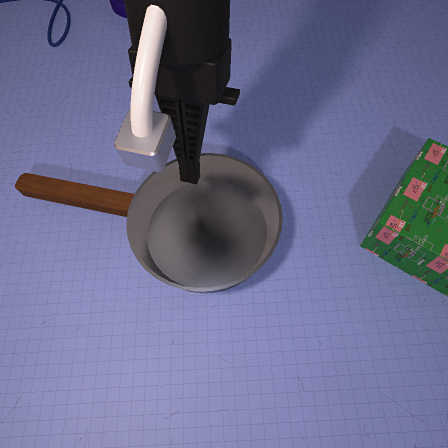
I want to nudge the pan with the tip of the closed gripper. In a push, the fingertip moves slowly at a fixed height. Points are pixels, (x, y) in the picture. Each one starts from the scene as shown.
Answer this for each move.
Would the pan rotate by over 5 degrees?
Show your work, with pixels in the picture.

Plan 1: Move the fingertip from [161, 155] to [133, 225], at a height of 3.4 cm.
Center of mass: [196, 225]
Looking along the push, its line passes 5.7 cm right of the center of mass.
Pushing on the right turns it counterclockwise.
Answer: Yes

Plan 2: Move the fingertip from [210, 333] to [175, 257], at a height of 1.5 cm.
Center of mass: [196, 225]
Looking along the push, its line passes 3.5 cm left of the center of mass.
Pushing on the left turns it clockwise.
Answer: Yes
